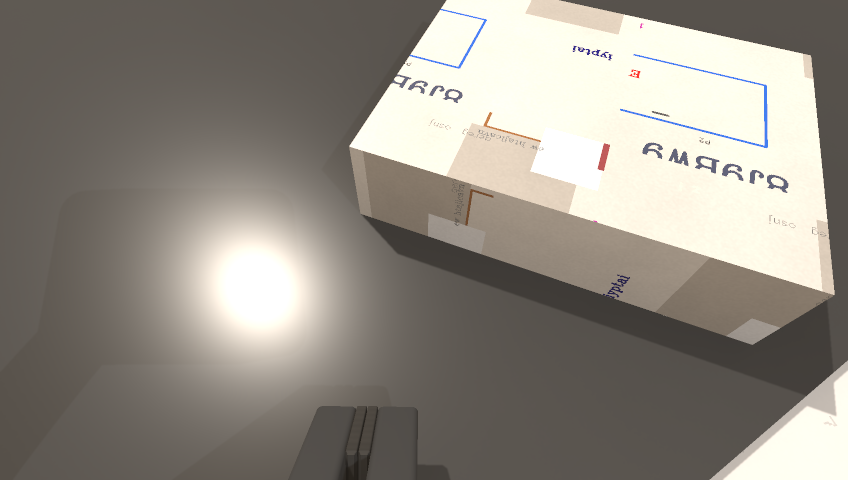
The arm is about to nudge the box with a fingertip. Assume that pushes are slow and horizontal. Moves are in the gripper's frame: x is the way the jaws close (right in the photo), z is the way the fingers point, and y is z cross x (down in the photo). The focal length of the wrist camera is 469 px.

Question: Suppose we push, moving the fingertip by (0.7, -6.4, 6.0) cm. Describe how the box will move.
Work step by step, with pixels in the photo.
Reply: The push goes from (368, 442) to (412, 132).
In the photo, it goes mostly up.
The center of mass is at (585, 134). Projected to the push's height, it's at (581, 144).
The push's line passes left of the center of mass.
Pushing up, left of the center of mass, turns it clockwise.
Answer: It slides, and turns clockwise by about 25° (seen from above).
